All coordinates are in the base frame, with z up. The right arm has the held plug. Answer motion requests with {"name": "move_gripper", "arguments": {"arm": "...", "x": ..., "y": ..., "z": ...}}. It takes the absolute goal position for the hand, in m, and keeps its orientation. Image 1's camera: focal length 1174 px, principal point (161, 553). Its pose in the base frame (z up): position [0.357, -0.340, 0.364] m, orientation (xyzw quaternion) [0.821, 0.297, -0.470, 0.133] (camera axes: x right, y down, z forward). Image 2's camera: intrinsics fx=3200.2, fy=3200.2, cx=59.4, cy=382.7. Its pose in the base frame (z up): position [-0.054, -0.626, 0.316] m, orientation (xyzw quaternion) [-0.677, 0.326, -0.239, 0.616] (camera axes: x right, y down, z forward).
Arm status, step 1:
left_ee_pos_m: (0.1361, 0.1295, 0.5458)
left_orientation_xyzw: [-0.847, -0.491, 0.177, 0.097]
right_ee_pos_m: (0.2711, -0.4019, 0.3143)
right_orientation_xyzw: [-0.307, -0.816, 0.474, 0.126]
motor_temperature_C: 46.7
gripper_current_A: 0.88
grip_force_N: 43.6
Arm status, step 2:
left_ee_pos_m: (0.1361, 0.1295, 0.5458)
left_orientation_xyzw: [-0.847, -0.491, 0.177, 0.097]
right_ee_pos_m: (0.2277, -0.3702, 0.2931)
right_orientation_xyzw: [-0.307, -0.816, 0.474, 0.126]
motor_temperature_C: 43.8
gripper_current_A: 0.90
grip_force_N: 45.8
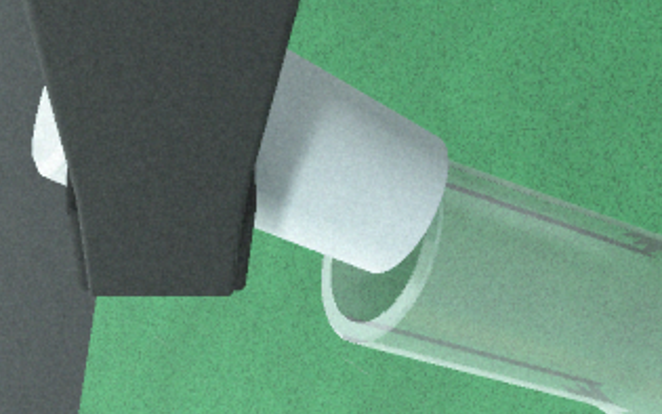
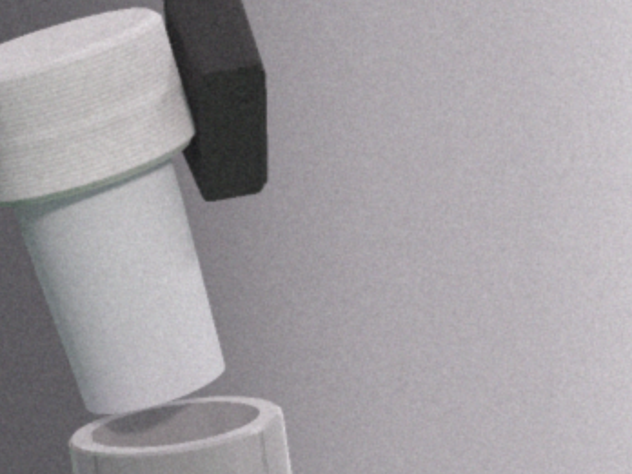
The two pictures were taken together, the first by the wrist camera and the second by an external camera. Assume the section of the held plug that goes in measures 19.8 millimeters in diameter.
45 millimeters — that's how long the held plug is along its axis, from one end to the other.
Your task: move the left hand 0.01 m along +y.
{"name": "move_gripper", "arguments": {"arm": "left", "x": 0.1361, "y": 0.1395, "z": 0.5458}}
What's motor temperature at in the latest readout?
43.8 C
